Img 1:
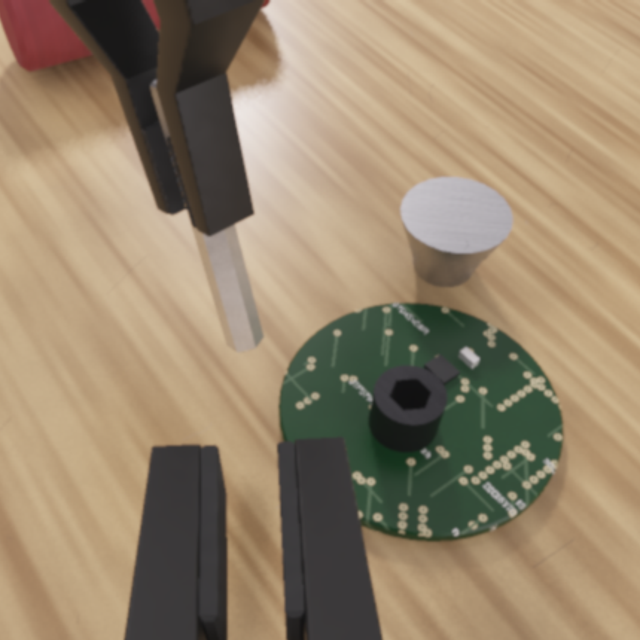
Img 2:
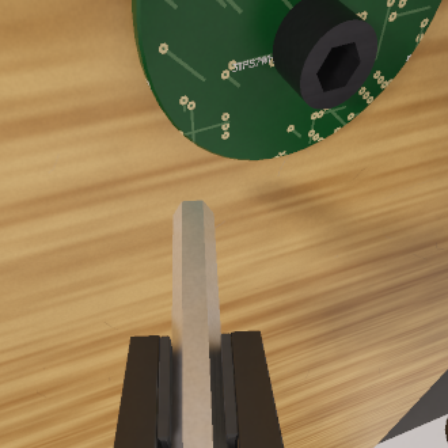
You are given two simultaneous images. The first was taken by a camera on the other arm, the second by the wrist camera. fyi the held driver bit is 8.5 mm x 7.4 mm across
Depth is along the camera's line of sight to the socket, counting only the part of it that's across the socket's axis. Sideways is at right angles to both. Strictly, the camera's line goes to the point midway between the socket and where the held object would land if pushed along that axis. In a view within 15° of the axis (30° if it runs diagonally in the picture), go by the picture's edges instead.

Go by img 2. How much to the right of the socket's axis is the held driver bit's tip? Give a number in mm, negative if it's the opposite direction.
-37.6
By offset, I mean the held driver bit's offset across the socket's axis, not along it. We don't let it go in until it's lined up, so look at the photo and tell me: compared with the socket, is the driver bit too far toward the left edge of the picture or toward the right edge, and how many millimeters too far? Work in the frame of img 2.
Toward the left edge, 37.6 mm
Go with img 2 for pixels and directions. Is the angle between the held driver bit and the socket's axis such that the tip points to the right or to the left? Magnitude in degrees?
17° right
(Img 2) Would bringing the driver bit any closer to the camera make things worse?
No
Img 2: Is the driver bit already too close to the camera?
No
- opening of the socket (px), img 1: x=410, y=394
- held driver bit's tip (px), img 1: x=245, y=343
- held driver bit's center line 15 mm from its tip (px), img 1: x=229, y=284
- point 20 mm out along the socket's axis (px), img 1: x=426, y=333
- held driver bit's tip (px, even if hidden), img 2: x=193, y=212
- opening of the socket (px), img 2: x=338, y=67
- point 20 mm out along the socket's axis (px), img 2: x=403, y=128
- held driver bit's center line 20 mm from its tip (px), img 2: x=195, y=289
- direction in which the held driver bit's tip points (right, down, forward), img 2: [-0.04, -0.84, 0.54]
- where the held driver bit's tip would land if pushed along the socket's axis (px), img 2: x=189, y=205
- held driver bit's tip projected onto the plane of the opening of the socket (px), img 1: x=246, y=350
